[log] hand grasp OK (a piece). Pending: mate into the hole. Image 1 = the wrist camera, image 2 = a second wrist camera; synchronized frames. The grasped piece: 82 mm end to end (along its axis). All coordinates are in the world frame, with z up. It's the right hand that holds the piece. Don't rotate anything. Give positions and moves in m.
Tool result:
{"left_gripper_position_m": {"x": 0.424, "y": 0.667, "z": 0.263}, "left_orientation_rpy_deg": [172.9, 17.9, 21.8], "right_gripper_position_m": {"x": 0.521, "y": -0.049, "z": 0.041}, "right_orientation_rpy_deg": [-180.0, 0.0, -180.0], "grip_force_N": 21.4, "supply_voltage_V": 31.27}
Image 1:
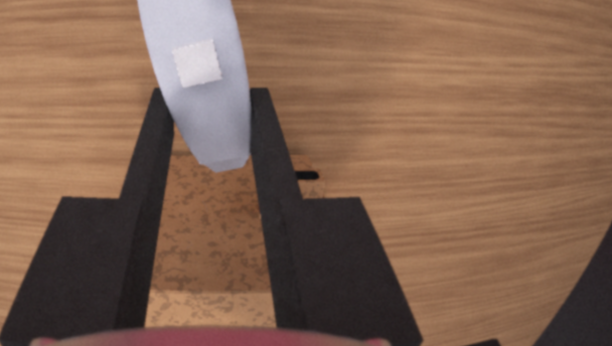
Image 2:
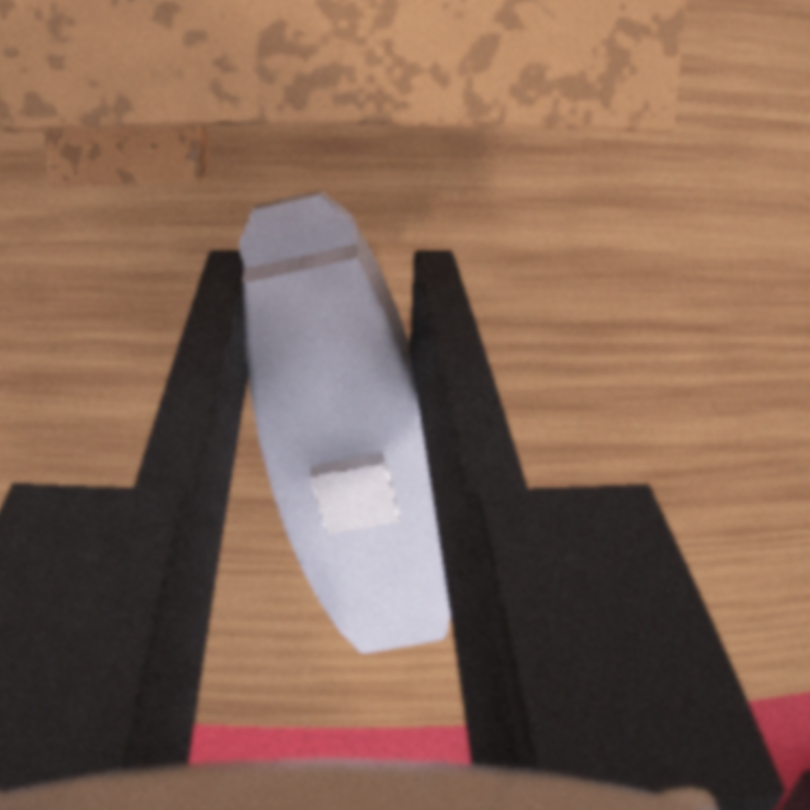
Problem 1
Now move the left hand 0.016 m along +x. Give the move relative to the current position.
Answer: {"x": 0.016, "y": 0.000, "z": 0.000}
